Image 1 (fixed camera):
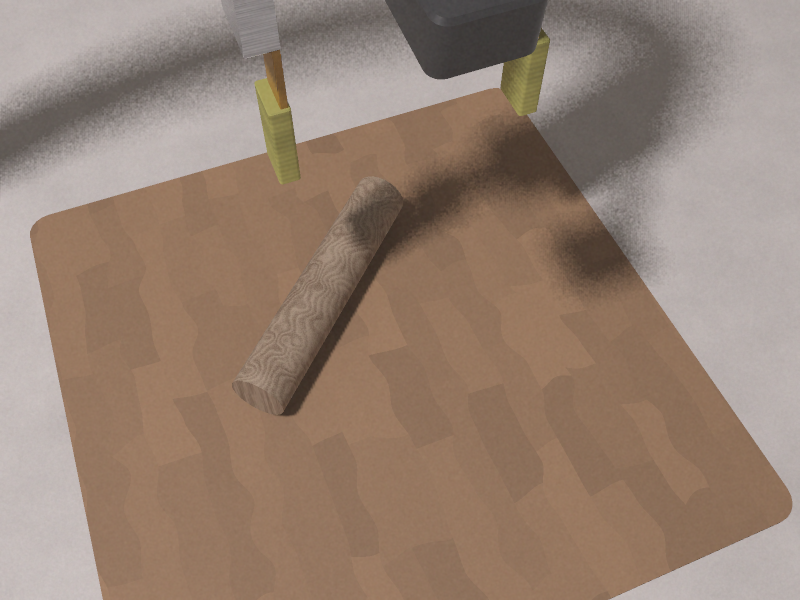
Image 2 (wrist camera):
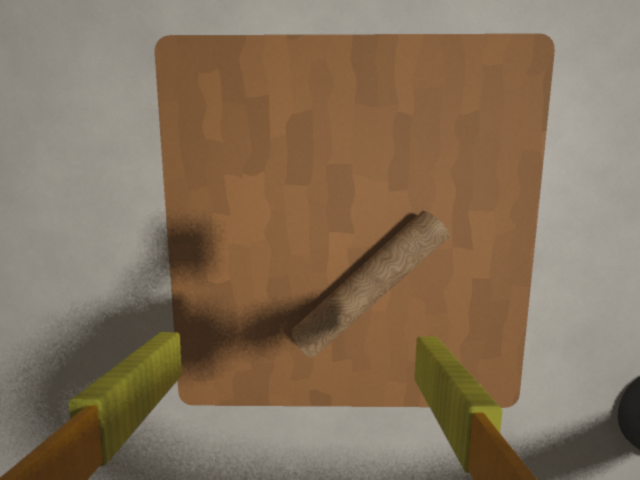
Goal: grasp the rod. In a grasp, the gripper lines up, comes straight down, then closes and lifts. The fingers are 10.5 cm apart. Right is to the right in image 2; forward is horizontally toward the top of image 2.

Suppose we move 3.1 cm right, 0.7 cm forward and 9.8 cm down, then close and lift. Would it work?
Yes

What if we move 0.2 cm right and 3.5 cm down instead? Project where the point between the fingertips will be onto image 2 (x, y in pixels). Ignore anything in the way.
[306, 322]

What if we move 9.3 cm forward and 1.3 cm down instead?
[298, 147]

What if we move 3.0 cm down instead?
[302, 325]

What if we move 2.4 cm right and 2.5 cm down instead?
[345, 330]

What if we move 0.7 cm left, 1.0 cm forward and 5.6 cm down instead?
[295, 293]

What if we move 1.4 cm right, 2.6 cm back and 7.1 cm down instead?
[325, 333]

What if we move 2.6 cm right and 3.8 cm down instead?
[347, 320]
